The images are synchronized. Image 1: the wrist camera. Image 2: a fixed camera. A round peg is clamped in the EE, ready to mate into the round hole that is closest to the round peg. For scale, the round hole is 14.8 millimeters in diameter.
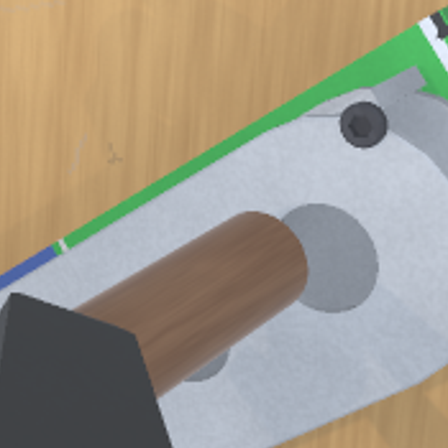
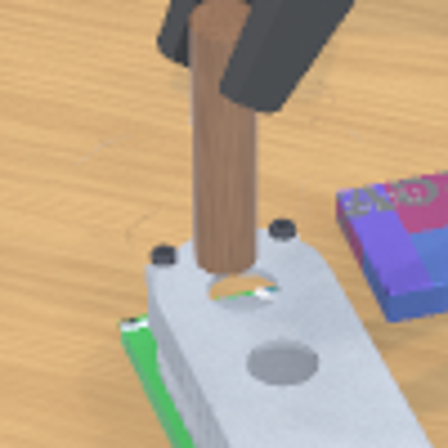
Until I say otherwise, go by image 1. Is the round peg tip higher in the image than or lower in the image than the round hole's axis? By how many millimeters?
higher, 2.3 mm
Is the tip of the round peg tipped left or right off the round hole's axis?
right
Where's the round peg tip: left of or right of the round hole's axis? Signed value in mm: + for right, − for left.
-3.7
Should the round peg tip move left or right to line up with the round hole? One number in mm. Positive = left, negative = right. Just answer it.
-3.7
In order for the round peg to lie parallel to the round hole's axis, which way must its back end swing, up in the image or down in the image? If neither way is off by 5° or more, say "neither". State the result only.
neither
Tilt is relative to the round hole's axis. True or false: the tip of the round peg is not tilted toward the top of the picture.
False
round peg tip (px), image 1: x=260, y=260
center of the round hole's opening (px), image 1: x=323, y=258
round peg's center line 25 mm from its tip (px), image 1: x=150, y=331
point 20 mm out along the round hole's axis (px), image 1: x=255, y=307
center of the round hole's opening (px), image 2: x=243, y=288
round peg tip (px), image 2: x=225, y=254
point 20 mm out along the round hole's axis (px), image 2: x=241, y=209
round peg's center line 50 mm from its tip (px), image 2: x=224, y=56
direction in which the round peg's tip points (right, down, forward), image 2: [0.00, 0.63, 0.78]
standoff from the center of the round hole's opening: 11.0 mm
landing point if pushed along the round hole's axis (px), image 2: x=227, y=297
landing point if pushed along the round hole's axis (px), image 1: x=297, y=236
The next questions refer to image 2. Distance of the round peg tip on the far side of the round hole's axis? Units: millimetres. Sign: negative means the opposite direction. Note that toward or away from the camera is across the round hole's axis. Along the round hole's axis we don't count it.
-2.7
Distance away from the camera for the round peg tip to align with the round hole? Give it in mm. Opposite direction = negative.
2.7
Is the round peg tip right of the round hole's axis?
no
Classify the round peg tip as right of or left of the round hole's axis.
left
